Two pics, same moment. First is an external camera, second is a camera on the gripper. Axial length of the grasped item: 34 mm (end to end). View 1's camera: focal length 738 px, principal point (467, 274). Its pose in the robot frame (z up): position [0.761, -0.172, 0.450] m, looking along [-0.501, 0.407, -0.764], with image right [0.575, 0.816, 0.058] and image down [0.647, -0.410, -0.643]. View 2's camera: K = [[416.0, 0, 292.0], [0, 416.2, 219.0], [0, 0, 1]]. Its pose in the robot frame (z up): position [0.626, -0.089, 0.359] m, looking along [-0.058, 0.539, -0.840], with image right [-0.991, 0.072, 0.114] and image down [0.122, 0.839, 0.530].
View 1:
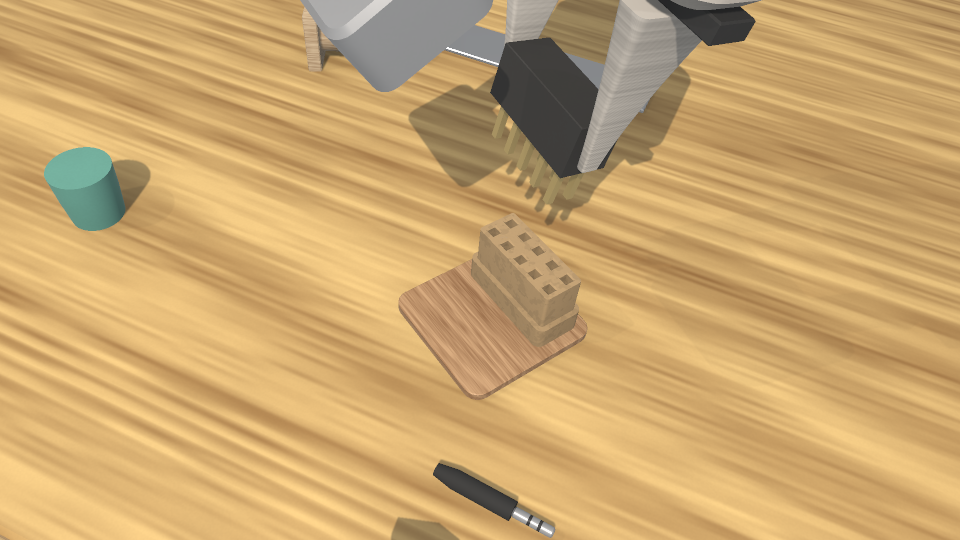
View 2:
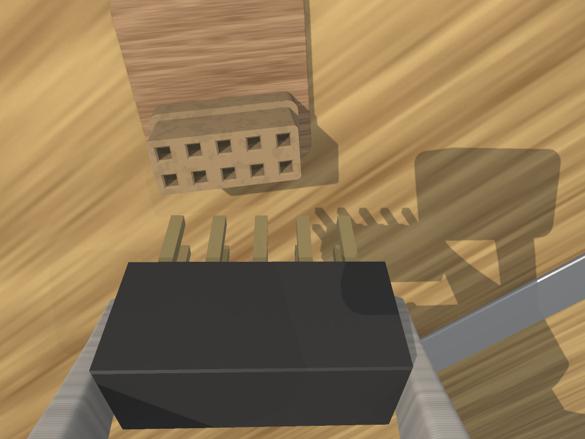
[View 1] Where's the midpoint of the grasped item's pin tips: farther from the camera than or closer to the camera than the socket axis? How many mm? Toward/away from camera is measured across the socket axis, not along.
5.9 mm farther

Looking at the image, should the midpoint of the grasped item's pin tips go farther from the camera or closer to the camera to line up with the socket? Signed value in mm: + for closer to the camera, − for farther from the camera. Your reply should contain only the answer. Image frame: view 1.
+5.9

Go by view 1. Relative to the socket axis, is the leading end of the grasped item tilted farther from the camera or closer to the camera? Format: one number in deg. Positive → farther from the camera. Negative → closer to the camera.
-2

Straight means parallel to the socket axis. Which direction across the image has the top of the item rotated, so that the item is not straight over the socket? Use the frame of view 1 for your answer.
Right

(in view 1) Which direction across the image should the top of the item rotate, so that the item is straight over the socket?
Left

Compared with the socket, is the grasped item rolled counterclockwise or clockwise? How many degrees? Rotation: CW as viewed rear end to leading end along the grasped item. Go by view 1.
5° clockwise

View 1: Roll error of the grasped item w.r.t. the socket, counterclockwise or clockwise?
Clockwise

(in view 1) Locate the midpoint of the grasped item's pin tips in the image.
(531, 165)

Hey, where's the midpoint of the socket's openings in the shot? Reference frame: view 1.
(529, 254)

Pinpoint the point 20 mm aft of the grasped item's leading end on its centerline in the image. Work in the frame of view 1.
(550, 117)

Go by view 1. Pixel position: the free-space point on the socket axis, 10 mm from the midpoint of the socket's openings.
(533, 235)

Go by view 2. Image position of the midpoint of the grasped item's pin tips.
(261, 235)

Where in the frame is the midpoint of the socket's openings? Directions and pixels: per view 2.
(226, 161)

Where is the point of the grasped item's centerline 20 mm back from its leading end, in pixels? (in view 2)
(258, 318)

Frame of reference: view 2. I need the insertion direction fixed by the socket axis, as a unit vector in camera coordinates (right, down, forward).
[-0.11, -0.53, 0.84]

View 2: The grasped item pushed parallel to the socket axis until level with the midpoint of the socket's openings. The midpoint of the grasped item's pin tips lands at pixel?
(254, 161)

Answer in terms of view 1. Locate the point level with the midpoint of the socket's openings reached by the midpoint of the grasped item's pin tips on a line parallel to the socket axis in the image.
(518, 240)

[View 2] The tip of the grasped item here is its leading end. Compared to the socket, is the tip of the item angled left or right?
Right.

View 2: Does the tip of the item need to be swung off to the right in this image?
No.

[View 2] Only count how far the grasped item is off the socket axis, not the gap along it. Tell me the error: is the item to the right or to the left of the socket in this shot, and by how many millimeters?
To the right, 7.6 millimeters

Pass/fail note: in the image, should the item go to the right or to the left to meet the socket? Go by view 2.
To the left
